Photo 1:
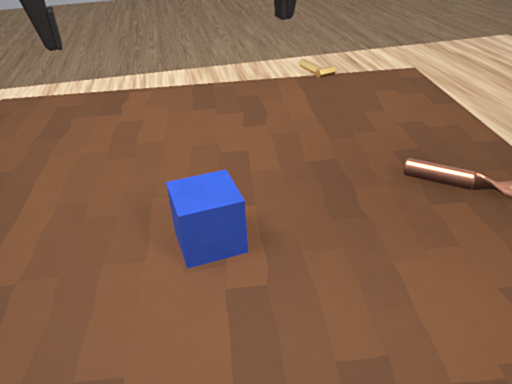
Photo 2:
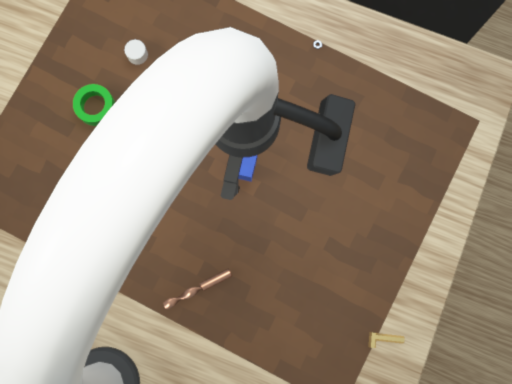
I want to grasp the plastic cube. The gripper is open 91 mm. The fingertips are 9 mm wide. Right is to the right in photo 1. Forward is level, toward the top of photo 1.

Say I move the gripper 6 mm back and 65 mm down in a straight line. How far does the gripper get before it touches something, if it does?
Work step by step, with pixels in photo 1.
Path of the gripper's tip: (177, 31) to (194, 174)
Height above the table: 110 mm to 44 mm
Nothing is in the way.
Answer: All the way
